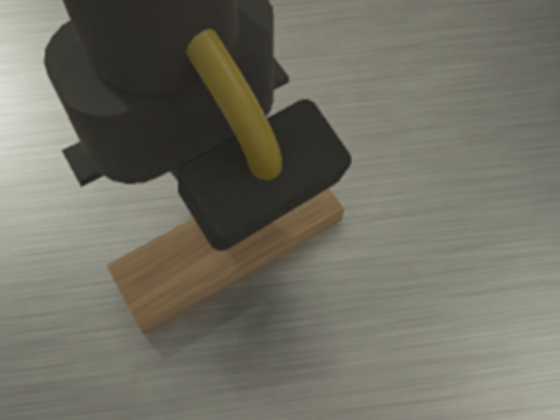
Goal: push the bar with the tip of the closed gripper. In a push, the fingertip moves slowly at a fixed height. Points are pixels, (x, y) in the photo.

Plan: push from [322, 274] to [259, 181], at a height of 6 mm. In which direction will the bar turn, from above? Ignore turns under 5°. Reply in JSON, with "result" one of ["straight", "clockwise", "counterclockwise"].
{"result": "counterclockwise"}

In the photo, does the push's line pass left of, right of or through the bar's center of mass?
Right of it

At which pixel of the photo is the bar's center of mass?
[228, 241]

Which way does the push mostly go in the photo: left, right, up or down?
up
